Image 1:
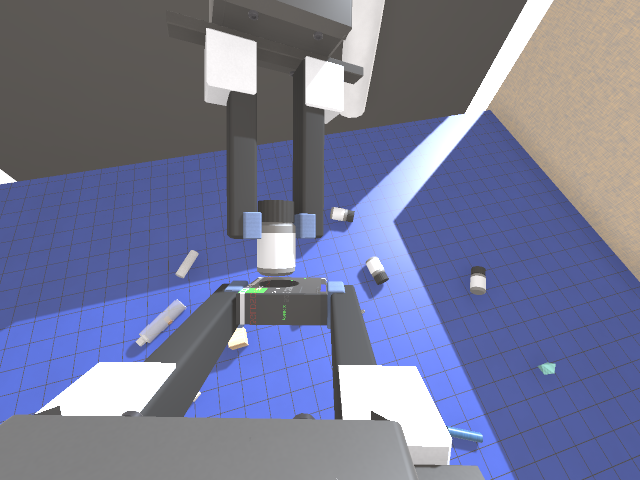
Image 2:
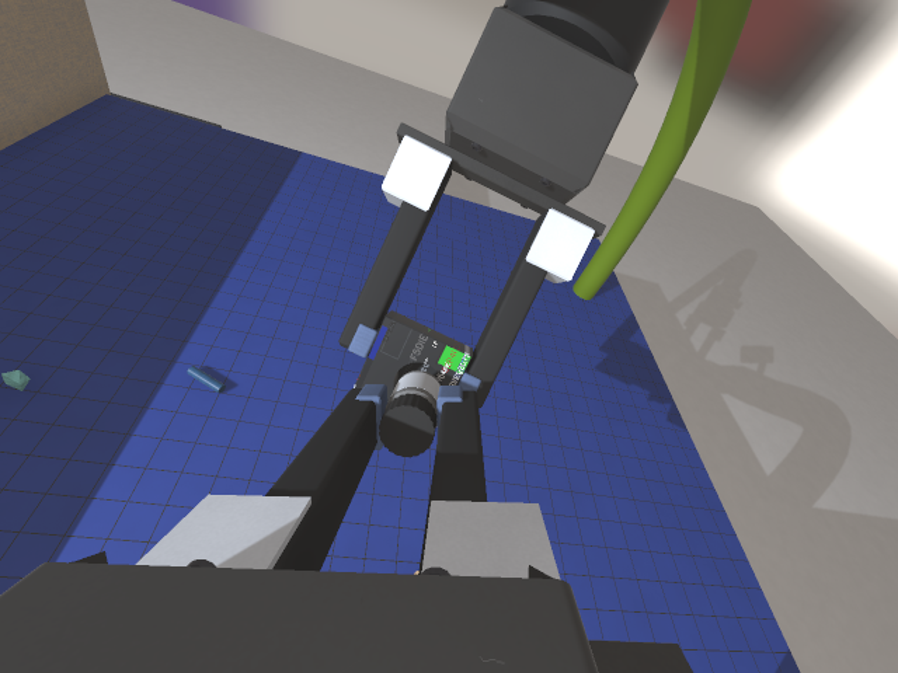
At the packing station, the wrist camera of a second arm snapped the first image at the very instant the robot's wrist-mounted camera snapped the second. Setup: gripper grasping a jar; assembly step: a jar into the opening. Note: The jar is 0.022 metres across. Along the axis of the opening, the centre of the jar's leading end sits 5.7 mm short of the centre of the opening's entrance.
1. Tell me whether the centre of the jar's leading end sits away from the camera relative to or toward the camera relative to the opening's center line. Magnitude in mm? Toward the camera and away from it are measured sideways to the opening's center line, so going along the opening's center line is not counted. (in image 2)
0 mm

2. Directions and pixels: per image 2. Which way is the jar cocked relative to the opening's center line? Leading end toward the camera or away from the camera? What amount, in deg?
0°
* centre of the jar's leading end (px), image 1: (276, 273)
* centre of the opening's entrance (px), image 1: (279, 283)
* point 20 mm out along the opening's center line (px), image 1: (279, 249)
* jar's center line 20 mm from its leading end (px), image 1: (276, 239)
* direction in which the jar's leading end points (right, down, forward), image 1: [-0.01, 1.00, 0.04]
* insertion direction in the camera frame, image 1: [-0.01, 1.00, 0.04]
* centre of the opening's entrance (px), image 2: (417, 385)
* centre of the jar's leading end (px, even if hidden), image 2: (419, 391)
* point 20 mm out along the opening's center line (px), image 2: (412, 401)
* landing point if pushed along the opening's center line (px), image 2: (420, 387)
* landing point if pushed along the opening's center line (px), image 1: (276, 283)
